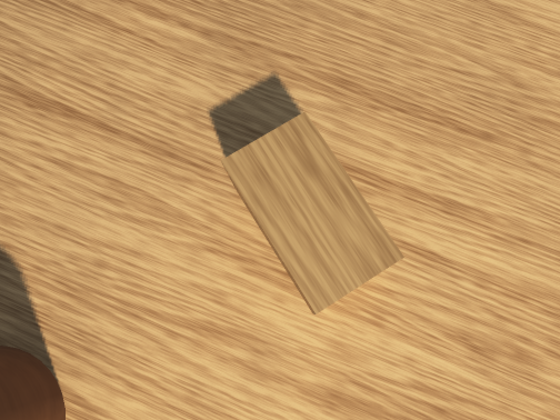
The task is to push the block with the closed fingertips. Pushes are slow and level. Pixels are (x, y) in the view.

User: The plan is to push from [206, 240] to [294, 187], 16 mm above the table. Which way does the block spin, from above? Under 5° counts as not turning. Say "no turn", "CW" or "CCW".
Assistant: CW
